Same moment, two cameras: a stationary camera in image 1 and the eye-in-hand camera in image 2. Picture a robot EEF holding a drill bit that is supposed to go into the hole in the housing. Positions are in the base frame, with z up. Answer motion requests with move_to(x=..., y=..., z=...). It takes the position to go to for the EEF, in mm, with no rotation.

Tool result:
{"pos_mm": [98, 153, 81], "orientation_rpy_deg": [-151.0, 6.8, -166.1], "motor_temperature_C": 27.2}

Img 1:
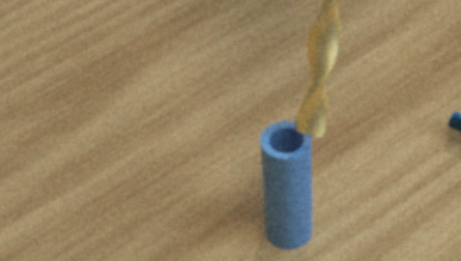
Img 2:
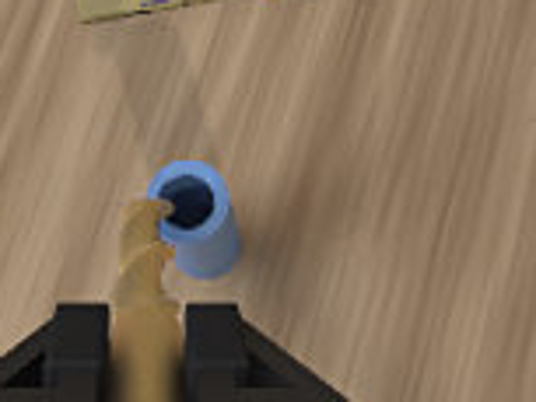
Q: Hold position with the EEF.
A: move_to(x=98, y=153, z=81)
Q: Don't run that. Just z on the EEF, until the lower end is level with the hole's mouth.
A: move_to(x=98, y=153, z=78)
